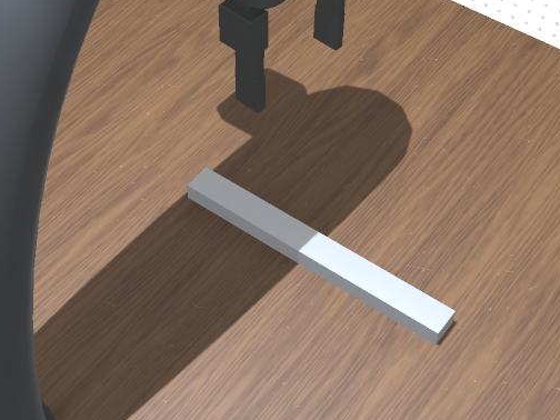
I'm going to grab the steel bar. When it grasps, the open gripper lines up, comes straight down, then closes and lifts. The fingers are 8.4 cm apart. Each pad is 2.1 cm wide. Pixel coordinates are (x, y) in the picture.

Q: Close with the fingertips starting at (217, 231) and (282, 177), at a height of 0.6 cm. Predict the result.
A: It swings in the fingers, since they grip too far from its center of mass.
